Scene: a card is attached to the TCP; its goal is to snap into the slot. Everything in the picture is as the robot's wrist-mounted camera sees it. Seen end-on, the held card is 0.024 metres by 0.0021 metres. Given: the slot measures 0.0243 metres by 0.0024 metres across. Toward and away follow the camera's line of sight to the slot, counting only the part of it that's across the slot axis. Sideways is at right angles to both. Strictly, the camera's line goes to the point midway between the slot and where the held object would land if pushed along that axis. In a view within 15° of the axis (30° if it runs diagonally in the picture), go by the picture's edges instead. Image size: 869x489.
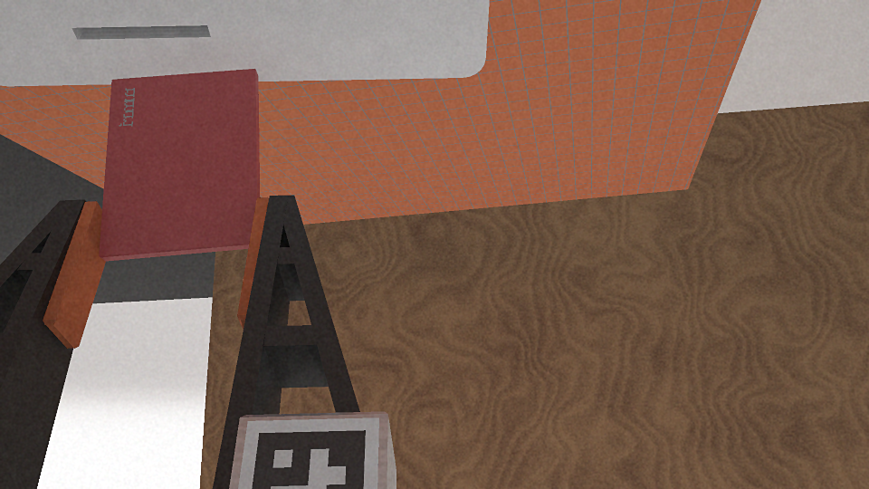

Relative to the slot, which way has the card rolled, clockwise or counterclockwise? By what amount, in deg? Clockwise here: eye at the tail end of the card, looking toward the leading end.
0°

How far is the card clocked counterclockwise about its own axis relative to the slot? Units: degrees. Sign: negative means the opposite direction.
0

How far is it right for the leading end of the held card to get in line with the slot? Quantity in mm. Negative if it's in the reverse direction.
-9.0

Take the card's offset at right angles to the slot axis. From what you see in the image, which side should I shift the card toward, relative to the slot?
The left

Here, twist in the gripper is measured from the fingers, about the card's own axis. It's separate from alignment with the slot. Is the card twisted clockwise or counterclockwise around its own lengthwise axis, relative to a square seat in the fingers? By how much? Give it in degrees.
clockwise, 1°

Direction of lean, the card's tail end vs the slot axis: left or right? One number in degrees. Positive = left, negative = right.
-13

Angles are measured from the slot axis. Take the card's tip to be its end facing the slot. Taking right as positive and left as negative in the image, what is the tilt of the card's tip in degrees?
-13°

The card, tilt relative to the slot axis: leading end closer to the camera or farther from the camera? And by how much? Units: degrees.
closer, 13°

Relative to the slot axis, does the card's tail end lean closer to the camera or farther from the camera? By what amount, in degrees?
farther, 13°

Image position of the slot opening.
[141, 32]

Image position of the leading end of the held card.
[186, 76]

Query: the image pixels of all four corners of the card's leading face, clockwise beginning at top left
[111, 78], [255, 67], [258, 75], [117, 85]

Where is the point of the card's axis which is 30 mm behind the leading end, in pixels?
[181, 240]

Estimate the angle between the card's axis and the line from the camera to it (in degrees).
56°

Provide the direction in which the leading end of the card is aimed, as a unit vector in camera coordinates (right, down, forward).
[-0.10, -0.93, 0.34]

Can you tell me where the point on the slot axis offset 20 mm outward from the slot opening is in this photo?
[112, 104]

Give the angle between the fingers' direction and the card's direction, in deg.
17°

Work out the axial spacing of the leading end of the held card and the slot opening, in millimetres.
12.7 mm

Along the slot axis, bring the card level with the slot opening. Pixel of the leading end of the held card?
[200, 32]

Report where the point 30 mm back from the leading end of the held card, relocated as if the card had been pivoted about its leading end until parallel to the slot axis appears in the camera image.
[143, 208]
